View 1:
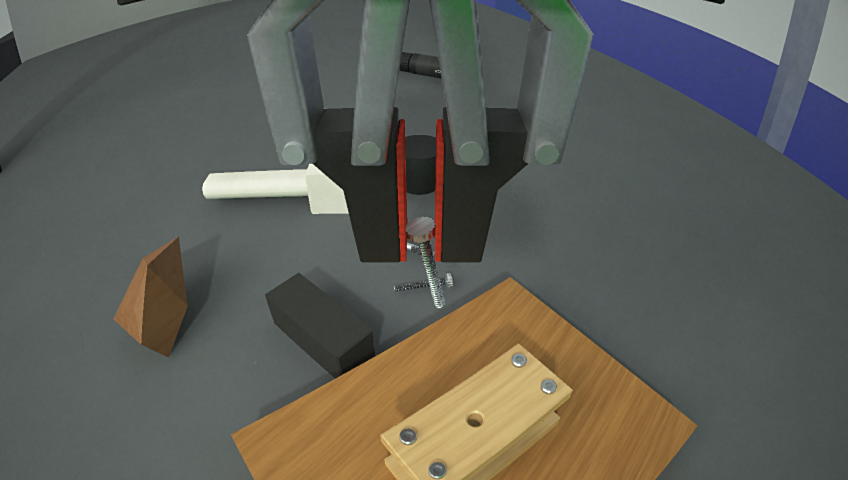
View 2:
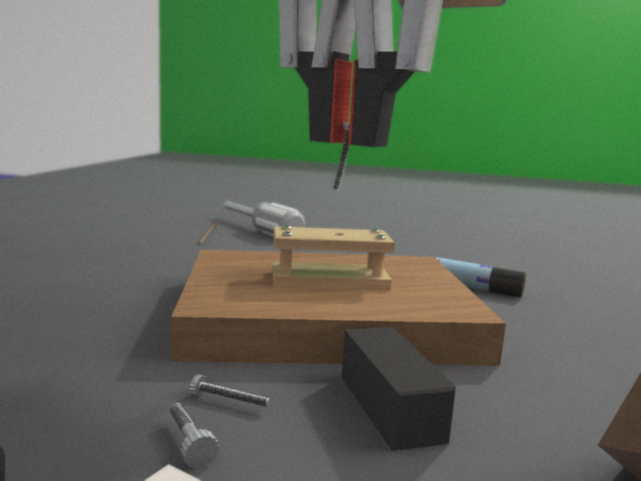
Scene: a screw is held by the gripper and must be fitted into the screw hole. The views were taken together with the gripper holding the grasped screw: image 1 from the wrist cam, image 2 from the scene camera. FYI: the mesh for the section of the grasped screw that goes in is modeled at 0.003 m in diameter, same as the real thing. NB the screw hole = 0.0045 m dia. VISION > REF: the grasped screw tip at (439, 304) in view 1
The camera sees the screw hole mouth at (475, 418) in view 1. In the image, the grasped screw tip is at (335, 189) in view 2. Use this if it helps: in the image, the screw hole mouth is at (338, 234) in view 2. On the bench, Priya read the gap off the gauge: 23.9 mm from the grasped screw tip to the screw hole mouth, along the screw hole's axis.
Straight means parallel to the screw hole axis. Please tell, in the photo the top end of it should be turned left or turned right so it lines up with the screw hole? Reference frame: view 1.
right
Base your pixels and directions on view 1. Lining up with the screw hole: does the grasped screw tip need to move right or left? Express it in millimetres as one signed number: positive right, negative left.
12.6
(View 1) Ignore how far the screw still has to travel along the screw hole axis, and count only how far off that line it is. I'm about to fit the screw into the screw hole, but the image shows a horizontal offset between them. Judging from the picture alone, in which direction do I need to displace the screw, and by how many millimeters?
Right, 12.6 mm.
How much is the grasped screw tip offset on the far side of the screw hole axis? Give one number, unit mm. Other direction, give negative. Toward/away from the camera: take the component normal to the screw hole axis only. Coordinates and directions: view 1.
20.7
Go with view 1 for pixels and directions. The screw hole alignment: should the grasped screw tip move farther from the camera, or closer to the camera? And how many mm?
Closer, 20.7 mm
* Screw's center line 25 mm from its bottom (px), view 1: (421, 232)
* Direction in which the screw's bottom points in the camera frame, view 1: [0.19, 0.76, 0.62]
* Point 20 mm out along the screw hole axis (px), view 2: (341, 190)
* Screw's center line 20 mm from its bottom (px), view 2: (347, 141)
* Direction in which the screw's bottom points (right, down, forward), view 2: [-0.22, 0.92, 0.32]
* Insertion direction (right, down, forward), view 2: [-0.06, 0.97, 0.22]
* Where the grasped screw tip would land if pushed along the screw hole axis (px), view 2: (332, 246)
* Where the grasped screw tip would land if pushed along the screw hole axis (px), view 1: (438, 356)
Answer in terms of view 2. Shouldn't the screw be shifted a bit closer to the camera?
No
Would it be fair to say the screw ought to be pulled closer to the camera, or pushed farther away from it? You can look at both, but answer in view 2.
pushed
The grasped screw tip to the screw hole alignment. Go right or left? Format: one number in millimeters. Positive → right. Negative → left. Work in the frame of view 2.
2.3
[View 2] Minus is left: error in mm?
-2.3 mm
